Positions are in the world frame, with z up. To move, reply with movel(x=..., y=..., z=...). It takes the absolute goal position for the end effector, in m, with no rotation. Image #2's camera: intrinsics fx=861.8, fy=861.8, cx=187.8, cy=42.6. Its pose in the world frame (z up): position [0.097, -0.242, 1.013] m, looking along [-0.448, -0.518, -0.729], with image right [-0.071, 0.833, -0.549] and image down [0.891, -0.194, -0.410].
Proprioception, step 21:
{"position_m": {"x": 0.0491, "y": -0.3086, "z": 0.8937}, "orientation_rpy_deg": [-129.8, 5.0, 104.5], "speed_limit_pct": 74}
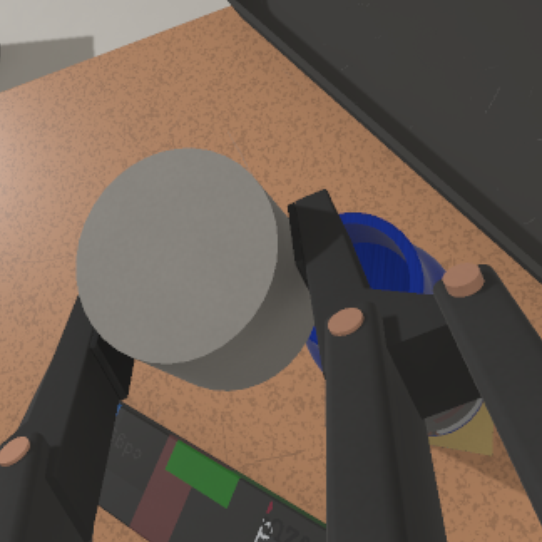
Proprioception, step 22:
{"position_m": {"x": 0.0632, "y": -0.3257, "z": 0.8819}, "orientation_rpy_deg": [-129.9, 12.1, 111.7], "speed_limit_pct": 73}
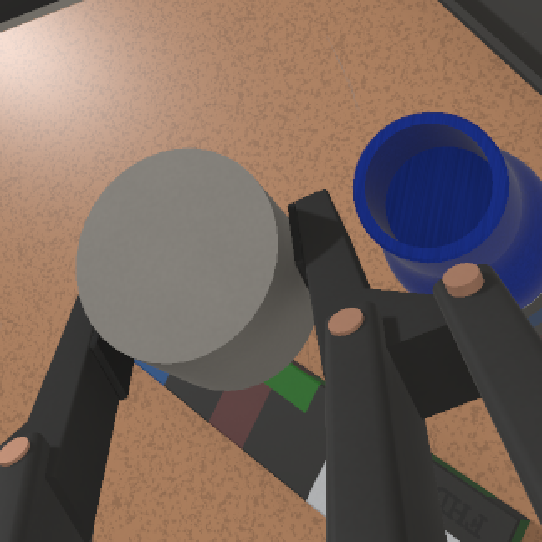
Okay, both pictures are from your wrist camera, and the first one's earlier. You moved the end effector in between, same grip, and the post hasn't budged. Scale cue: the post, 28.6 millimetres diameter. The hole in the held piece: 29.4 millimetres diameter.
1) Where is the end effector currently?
{"x": 0.0632, "y": -0.3257, "z": 0.8819}
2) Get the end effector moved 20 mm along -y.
movel(x=0.0632, y=-0.3457, z=0.8819)
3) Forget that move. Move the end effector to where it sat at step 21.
movel(x=0.0491, y=-0.3086, z=0.8937)
